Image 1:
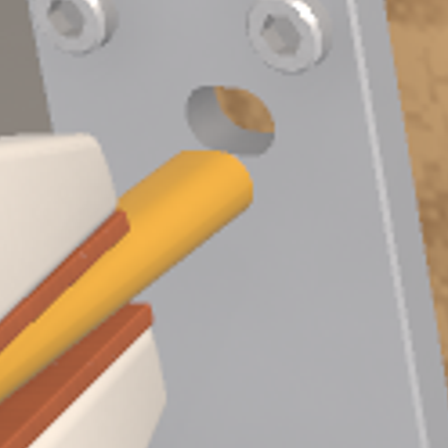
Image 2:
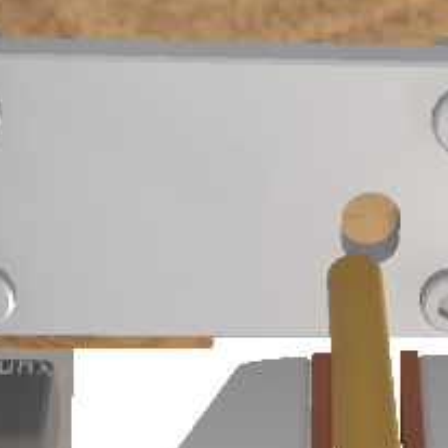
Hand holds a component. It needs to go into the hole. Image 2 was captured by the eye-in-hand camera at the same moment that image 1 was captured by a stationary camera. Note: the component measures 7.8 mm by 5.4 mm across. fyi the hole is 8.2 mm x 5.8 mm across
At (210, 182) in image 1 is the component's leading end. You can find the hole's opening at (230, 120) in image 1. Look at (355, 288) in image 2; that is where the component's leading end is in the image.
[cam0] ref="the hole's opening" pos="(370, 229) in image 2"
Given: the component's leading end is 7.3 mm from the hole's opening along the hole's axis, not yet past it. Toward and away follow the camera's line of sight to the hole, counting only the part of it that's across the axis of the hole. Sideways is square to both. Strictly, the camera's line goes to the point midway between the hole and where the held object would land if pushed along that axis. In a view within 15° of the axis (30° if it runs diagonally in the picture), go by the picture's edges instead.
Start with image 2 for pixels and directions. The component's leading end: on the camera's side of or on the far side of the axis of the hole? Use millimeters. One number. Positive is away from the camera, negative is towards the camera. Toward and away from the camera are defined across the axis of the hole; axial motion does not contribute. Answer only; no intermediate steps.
2
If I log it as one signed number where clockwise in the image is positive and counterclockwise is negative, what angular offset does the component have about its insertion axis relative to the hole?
-4°
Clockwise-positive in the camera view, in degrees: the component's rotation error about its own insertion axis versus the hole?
-4°
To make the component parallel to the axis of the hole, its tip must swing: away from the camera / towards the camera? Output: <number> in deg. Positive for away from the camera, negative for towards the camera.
0
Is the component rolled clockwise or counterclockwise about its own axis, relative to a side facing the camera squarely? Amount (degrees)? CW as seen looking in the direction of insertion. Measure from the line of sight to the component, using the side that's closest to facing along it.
clockwise, 2°
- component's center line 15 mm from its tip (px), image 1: (100, 267)
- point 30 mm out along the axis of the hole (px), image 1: (6, 288)
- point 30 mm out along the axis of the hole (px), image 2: (387, 401)
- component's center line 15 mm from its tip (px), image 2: (361, 375)
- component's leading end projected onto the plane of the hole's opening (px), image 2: (352, 251)
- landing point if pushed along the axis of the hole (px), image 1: (261, 143)
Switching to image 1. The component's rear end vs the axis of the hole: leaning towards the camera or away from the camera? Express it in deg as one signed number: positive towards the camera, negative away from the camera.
0
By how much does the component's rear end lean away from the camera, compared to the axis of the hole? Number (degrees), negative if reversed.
0
